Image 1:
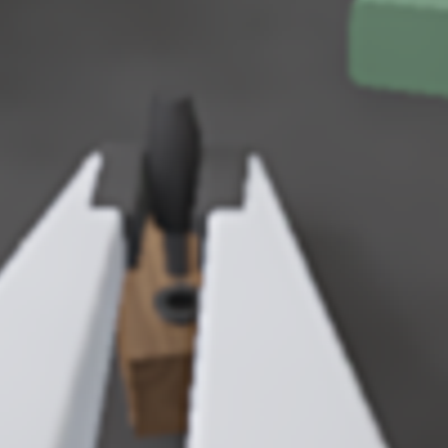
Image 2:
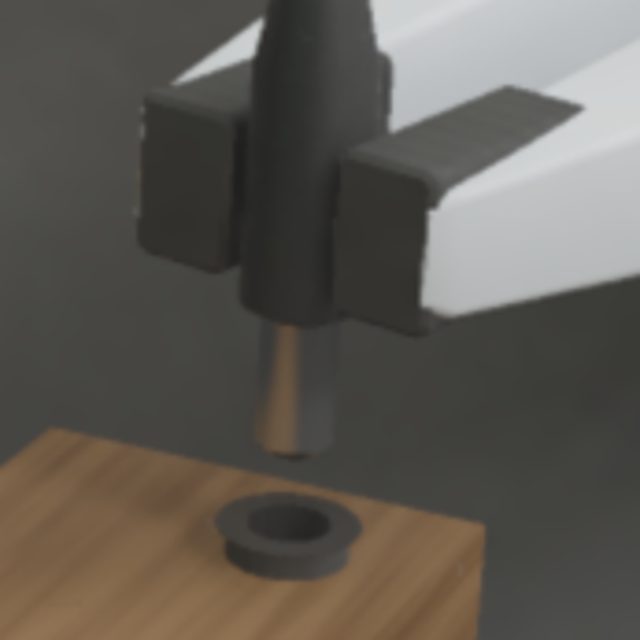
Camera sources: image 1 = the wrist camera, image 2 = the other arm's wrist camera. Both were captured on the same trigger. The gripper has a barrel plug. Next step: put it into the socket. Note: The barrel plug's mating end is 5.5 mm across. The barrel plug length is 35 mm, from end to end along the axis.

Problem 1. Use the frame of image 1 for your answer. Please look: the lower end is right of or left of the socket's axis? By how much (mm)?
0.0 mm

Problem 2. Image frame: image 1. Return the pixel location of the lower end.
(179, 273)

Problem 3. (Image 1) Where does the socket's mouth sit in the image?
(181, 300)

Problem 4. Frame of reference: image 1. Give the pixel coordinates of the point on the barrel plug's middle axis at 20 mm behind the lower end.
(175, 175)

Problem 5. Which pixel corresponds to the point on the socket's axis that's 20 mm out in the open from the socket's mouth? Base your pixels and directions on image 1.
(176, 205)

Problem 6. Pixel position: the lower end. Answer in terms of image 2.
(292, 448)

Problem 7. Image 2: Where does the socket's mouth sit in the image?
(288, 524)

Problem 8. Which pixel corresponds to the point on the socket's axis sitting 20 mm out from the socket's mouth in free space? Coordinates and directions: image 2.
(305, 256)

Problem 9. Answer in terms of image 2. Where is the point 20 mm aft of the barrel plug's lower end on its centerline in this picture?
(309, 176)

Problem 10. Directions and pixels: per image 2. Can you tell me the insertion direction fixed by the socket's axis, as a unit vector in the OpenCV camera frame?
[-0.06, 0.95, 0.30]

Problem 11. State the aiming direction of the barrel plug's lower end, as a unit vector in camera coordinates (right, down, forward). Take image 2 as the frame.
[-0.06, 0.95, 0.30]

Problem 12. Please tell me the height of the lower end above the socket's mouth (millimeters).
5.8

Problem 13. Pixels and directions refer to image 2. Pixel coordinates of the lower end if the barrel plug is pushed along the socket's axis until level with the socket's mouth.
(287, 524)

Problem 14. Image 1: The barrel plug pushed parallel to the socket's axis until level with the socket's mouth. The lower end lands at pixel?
(181, 300)
